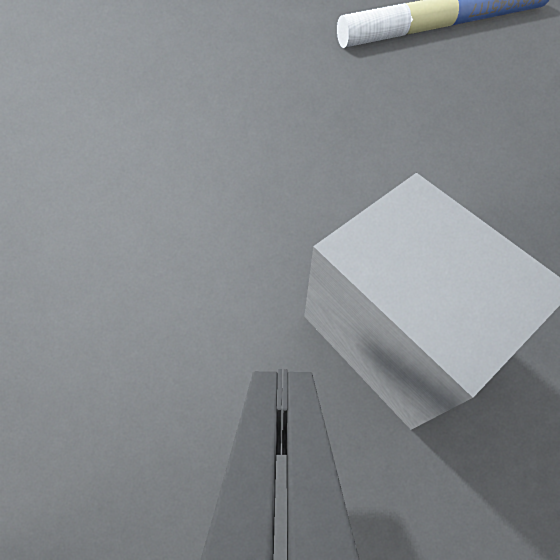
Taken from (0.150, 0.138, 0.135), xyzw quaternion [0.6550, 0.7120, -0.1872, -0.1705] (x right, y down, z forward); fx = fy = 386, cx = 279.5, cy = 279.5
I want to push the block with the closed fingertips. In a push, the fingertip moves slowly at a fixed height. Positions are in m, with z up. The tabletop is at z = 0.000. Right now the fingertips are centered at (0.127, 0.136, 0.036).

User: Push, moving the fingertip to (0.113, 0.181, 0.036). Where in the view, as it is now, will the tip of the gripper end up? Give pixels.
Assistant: (453, 351)

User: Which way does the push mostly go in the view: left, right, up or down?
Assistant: right

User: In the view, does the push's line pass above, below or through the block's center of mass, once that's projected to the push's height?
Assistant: Below it

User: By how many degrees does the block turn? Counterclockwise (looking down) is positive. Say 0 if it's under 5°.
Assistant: 28
